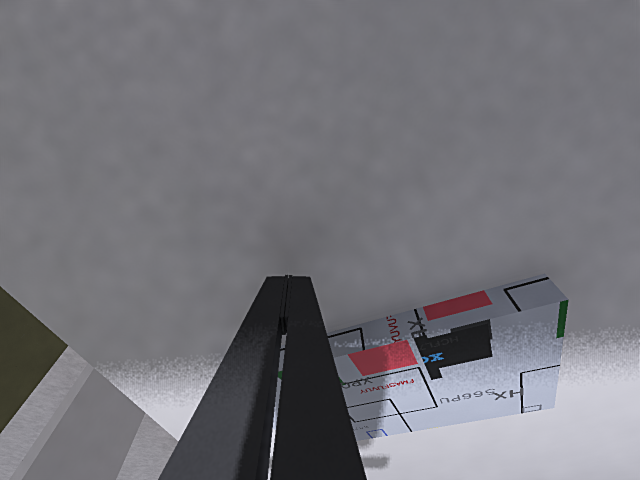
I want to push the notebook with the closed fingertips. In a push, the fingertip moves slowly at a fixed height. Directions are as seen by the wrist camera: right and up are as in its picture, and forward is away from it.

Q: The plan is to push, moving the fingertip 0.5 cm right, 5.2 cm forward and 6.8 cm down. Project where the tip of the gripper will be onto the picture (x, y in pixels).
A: [309, 397]

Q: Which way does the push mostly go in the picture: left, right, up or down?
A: down

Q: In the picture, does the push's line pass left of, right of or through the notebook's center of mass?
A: Left of it

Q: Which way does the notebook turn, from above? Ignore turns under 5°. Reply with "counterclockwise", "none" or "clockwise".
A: counterclockwise
